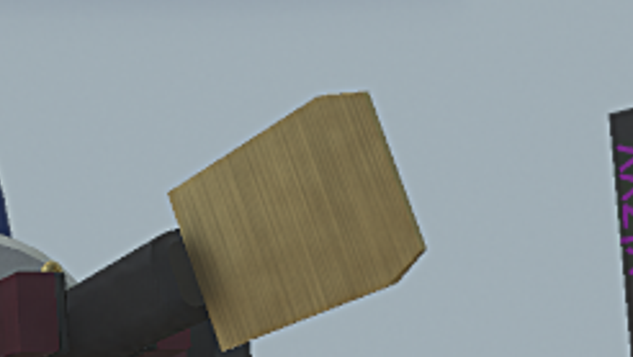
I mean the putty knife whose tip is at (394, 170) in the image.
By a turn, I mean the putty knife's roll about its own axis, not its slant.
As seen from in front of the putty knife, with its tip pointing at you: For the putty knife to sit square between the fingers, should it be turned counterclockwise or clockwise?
clockwise
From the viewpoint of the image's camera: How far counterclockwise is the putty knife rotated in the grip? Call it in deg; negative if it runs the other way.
15
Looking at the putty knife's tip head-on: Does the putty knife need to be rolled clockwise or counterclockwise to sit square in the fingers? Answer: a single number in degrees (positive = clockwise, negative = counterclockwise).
15
